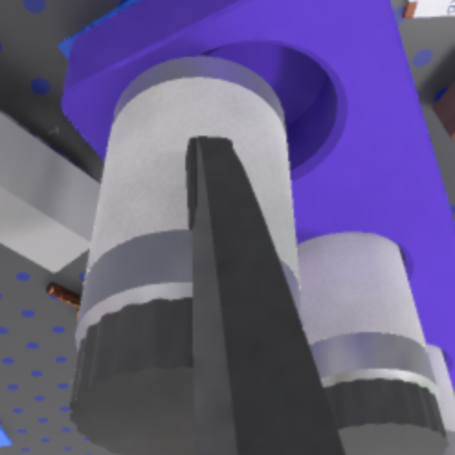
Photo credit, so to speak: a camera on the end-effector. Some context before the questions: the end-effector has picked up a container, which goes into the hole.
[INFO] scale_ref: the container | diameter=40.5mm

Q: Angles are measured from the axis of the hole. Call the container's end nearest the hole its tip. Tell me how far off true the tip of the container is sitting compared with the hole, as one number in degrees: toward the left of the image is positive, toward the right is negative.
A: -3°
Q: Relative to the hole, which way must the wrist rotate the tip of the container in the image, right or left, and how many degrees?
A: Left, 3 degrees
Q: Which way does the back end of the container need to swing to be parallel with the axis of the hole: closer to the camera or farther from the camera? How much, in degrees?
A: Farther, 1°
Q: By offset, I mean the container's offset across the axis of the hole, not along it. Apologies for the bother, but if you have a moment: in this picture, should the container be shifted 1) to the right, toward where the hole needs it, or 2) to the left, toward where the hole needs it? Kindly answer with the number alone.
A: 1
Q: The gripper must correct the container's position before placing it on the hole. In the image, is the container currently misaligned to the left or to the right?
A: To the left
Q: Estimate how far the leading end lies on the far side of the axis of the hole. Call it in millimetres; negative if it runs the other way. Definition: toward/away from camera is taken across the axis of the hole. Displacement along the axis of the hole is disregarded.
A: -2.4
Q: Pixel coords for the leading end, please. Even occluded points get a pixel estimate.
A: (197, 126)
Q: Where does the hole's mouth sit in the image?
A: (248, 126)
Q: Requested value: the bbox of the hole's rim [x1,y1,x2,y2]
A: [160, 48, 338, 188]
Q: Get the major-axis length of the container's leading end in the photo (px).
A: 153 px
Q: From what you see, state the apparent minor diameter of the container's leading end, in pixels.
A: 122 px
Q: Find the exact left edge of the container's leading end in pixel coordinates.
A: (123, 131)
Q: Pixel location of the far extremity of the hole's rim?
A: (249, 187)
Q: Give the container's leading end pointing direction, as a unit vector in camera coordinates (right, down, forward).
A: [0.07, -0.79, 0.61]
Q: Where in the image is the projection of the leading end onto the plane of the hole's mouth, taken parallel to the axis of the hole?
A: (197, 123)
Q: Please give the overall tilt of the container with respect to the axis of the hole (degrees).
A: 3°
